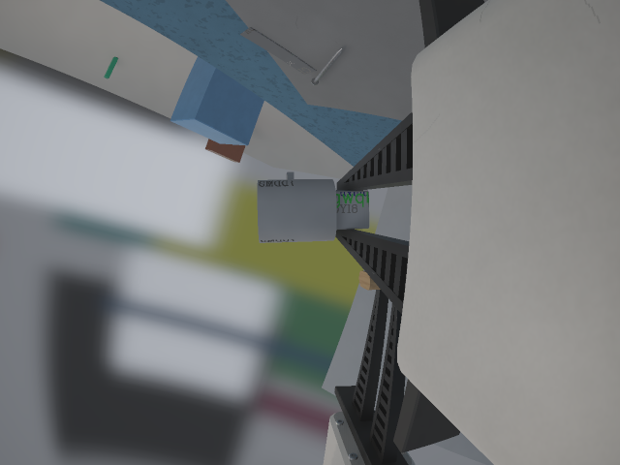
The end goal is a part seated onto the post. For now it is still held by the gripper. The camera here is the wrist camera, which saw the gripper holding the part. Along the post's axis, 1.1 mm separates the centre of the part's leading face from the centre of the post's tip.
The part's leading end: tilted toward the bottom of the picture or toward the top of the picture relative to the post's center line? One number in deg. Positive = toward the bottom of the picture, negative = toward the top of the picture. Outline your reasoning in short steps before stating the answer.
Leading end at [360, 209]
30 mm back along its center line: [298, 210]
If it were straight, that would be at [298, 209]
The difference has a component of 1.3 px toward the bottom of the picture
At about 2.13 px/mm, that's 1.3 / 2.13 = 0.6 mm
Its tail end leans asin(0.6 / 30) = 1° that way, so its leading end points toward the top of the picture
=> -1
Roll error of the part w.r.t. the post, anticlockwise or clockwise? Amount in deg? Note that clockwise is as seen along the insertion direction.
Clockwise, 6 deg
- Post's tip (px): [364, 280]
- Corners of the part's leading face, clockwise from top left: [353, 192], [369, 190], [369, 228], [353, 225]
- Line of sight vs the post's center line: 73 deg
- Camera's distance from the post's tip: 14.7 cm
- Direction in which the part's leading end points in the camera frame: [0.99, -0.03, 0.10]
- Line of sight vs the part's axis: 74 deg
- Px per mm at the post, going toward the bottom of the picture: 2.1
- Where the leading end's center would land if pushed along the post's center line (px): [363, 209]
